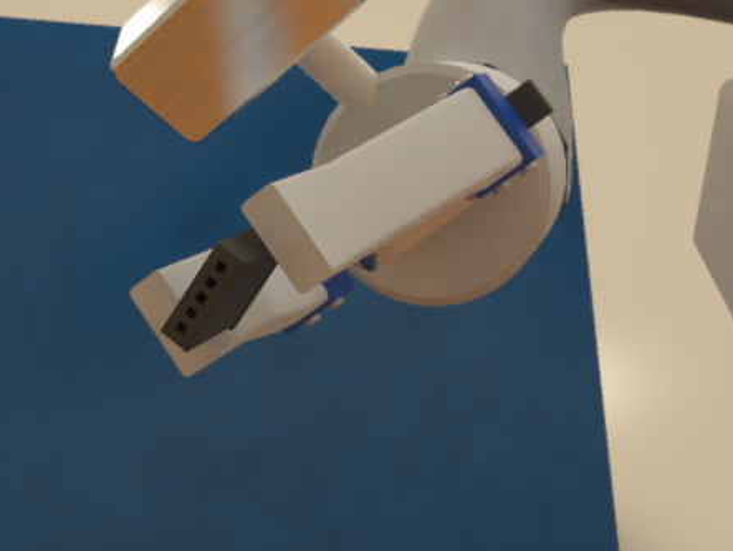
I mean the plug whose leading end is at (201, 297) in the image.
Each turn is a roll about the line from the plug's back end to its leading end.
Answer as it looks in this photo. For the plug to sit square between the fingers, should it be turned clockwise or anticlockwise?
clockwise

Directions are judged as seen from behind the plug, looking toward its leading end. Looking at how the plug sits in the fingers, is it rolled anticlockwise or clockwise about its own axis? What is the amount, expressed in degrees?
clockwise, 19 degrees
